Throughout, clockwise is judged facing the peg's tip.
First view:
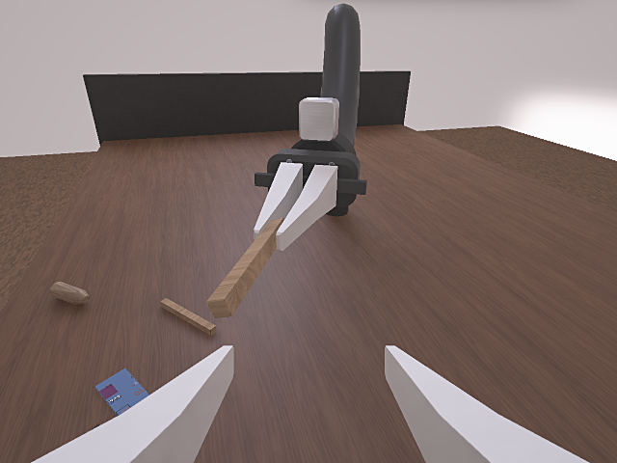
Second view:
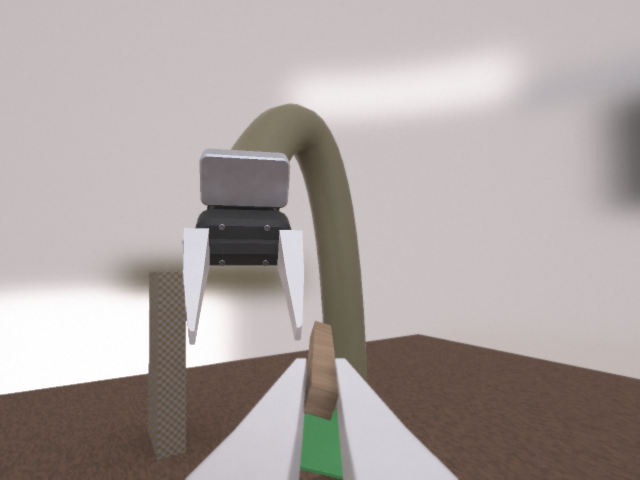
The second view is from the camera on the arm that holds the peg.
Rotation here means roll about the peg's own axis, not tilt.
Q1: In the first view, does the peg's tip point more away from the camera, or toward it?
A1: toward
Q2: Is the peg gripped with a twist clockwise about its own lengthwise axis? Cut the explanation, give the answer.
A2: no
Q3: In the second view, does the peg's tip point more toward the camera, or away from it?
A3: away
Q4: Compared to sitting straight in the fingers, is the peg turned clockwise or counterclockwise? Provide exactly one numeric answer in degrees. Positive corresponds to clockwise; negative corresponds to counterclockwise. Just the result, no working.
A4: -18
